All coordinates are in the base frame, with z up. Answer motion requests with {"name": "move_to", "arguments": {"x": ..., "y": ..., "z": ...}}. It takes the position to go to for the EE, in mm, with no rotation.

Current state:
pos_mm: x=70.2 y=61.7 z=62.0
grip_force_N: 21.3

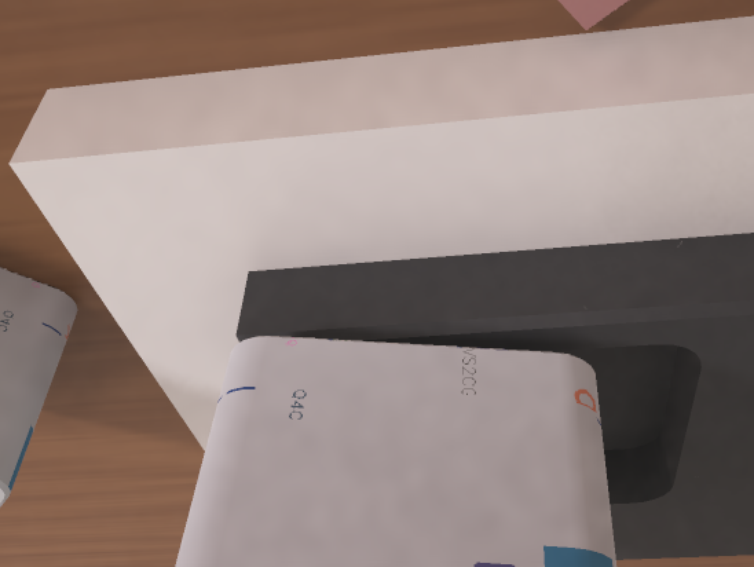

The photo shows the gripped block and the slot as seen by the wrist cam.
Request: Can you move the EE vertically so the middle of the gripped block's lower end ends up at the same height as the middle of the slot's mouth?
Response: {"name": "move_to", "arguments": {"x": 70.2, "y": 61.7, "z": 58.5}}
